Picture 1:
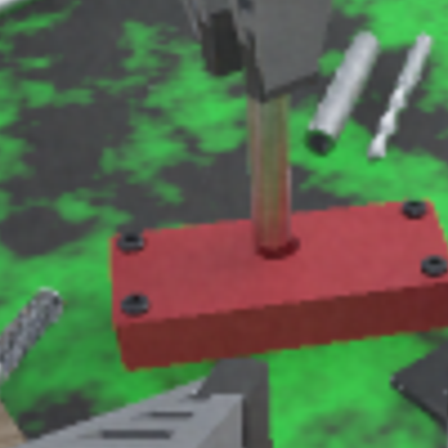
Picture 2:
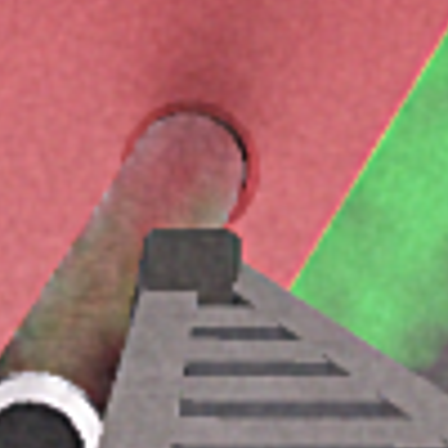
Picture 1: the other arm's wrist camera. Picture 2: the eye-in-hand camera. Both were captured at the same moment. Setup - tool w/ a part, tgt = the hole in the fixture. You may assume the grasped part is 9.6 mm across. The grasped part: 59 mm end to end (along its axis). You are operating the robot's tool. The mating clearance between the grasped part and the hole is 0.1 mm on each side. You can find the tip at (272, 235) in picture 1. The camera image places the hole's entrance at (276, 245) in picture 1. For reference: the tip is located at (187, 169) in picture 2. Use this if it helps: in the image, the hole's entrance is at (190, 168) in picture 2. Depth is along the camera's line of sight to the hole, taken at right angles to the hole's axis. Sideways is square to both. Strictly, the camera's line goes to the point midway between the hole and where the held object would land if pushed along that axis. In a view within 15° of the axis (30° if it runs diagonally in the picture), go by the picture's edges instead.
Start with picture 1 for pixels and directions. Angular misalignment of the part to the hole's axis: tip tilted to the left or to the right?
left

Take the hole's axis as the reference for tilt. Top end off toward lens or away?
toward

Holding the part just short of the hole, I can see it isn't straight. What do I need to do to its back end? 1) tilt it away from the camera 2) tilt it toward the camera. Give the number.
1

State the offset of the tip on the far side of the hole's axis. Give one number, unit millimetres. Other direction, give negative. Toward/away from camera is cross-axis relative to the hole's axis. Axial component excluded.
-0.4

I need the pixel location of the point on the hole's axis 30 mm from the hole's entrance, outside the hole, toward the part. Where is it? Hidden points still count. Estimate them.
(265, 142)

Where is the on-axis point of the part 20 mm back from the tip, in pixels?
(269, 169)

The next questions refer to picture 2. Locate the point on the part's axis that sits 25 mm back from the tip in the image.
(135, 264)

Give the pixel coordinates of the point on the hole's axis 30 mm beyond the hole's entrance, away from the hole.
(151, 274)

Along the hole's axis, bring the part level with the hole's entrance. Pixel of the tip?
(191, 159)

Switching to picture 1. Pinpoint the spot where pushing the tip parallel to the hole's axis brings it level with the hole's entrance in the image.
(273, 246)

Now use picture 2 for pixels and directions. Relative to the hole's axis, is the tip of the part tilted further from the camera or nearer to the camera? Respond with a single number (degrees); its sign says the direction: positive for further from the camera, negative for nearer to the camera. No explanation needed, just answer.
-2

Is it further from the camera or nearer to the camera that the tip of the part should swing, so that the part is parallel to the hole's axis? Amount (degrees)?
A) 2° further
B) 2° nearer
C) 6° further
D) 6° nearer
A
